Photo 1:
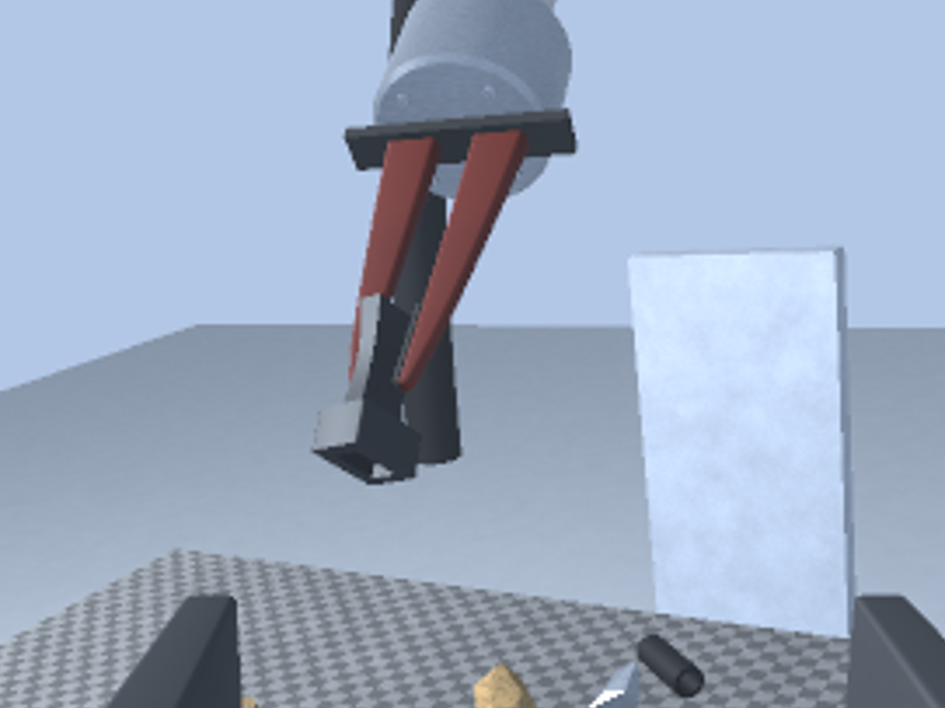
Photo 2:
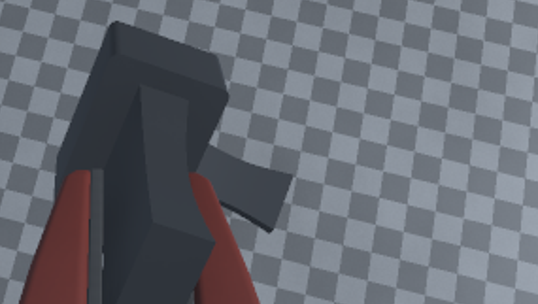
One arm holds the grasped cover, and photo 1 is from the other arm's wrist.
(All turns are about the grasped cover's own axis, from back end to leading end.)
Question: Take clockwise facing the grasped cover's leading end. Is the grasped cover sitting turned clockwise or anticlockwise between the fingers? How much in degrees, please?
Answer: 19° anticlockwise
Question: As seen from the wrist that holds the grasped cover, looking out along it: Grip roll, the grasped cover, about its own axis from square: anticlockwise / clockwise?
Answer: Clockwise
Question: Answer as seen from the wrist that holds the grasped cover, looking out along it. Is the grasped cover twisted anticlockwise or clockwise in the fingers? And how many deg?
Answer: 19° clockwise
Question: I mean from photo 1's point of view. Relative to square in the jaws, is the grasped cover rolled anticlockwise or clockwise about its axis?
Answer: Anticlockwise
